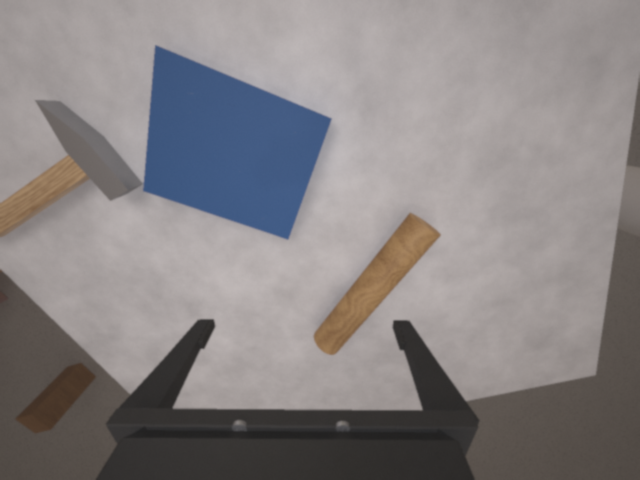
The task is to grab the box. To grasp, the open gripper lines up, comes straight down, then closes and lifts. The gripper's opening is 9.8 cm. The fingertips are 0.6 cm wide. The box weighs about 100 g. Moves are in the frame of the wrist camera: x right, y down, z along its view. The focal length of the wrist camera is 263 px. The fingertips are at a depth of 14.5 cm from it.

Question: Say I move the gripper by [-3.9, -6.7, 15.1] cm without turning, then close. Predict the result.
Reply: It slips out as the fingers close.
